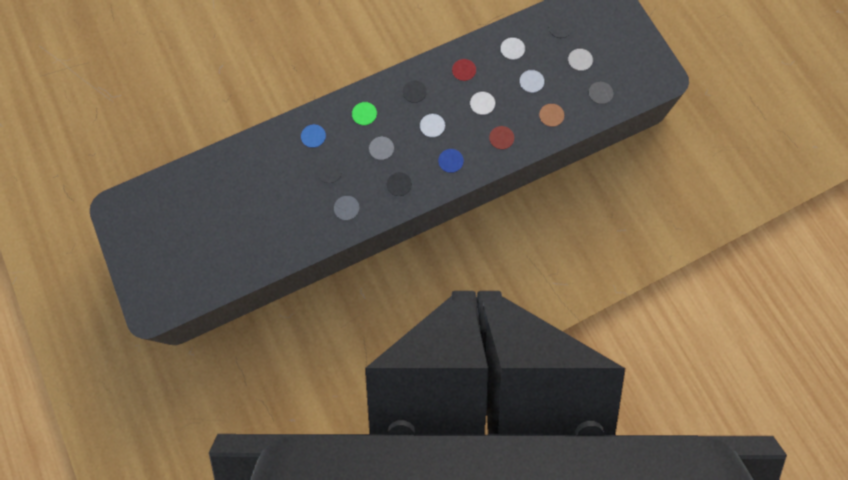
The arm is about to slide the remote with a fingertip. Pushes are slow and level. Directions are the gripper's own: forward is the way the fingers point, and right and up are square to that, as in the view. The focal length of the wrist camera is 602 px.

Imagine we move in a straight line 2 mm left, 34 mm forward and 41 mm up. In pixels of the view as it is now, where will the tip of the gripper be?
[465, 133]

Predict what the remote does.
It slides, and turns counterclockwise by about 15° (seen from above).

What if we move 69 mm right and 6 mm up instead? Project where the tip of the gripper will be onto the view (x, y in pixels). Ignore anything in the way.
[733, 294]

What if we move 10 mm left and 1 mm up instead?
[437, 310]
